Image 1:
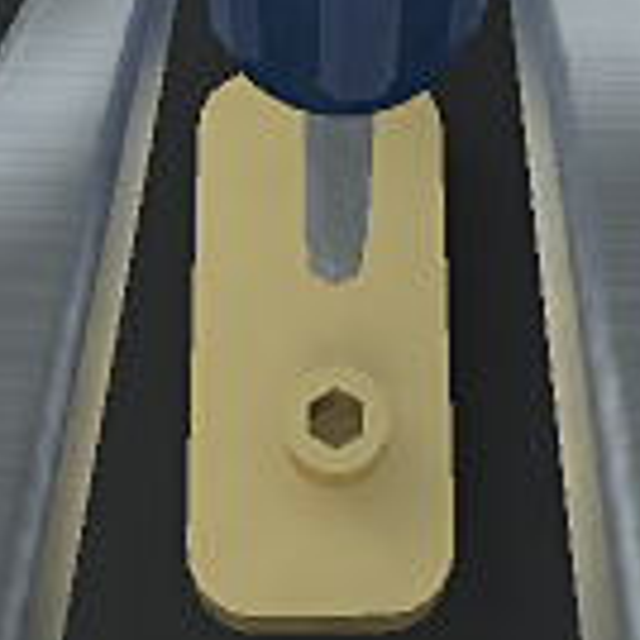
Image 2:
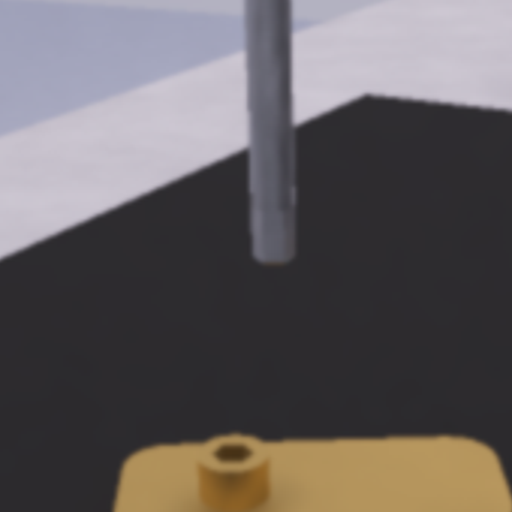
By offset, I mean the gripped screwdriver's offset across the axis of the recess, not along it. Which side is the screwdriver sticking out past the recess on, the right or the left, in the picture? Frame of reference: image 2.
right
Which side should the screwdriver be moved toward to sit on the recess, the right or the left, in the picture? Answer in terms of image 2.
left
